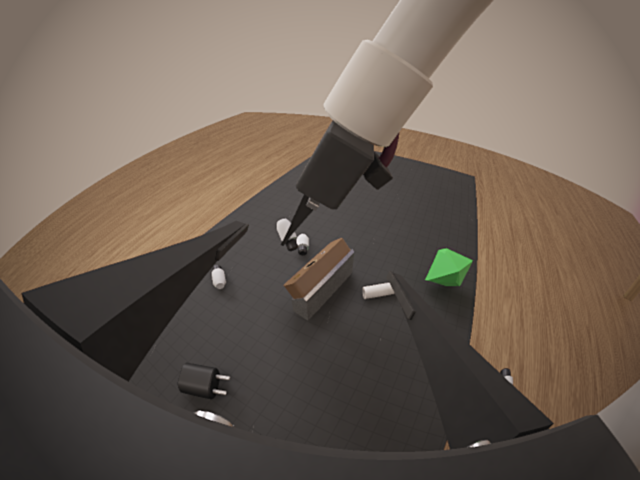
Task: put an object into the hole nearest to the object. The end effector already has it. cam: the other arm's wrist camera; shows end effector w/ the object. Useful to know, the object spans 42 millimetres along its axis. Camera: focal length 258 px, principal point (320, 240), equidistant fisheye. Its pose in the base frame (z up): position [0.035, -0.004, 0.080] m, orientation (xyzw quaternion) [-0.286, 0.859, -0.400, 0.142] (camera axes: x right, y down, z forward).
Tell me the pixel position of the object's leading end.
(293, 249)

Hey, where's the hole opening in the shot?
(310, 264)

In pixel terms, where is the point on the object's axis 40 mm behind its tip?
(282, 222)

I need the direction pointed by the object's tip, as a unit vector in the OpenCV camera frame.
[0.40, 0.90, -0.16]

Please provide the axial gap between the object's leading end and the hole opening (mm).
28.8 mm

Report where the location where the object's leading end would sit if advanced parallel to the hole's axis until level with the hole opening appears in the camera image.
(306, 267)

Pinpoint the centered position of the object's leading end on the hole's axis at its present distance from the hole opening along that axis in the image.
(298, 246)

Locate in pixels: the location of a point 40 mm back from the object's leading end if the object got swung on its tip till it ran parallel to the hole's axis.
(276, 224)

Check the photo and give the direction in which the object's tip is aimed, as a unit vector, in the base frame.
[-0.74, 0.32, -0.60]

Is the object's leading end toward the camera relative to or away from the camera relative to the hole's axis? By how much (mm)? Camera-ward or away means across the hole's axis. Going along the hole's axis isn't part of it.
Unclear from this view: probably between 15.0 mm toward and 13.0 mm away. I'd look again from closer, or from another side.

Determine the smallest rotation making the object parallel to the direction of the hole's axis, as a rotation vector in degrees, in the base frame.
[-14, -7, 13]

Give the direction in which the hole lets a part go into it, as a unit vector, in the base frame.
[-0.69, 0.00, -0.73]

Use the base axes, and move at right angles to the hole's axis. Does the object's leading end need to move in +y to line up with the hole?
No

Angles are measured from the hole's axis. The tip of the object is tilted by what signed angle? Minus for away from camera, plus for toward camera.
+16°

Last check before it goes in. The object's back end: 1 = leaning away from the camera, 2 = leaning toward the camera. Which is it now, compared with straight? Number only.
1

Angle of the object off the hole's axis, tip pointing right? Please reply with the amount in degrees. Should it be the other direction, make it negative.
-12

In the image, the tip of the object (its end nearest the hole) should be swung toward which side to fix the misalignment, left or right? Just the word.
right
